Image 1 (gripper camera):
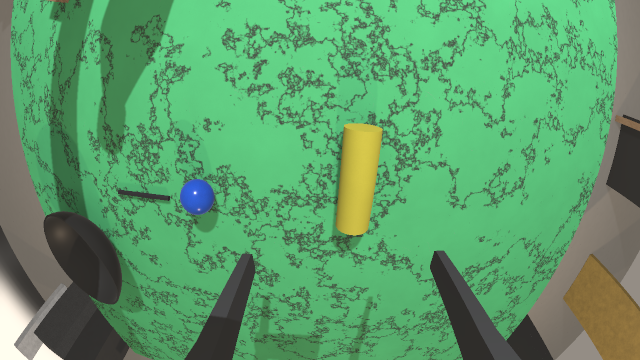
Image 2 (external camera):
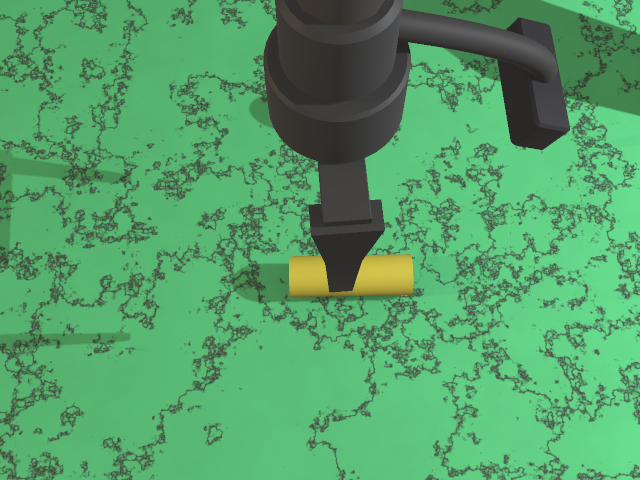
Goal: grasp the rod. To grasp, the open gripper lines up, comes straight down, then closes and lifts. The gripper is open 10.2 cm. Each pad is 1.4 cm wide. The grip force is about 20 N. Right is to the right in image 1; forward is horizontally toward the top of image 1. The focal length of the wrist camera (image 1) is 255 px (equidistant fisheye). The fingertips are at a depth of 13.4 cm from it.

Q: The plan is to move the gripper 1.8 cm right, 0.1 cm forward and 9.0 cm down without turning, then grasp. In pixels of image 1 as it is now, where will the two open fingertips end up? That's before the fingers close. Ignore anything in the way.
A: (299, 189) and (415, 188)

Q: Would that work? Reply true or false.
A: true

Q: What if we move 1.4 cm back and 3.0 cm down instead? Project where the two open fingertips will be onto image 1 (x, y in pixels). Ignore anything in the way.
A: (266, 247) and (413, 245)

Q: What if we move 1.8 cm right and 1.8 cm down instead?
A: (288, 243) and (447, 238)

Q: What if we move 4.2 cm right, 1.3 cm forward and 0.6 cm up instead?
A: (328, 253) and (499, 241)

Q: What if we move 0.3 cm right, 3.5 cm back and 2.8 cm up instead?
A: (258, 335) and (433, 330)

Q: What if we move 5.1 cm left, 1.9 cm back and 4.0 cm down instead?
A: (207, 239) and (340, 243)

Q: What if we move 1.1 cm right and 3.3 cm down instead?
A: (281, 229) and (431, 226)

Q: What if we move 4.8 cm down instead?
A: (269, 216) and (410, 215)
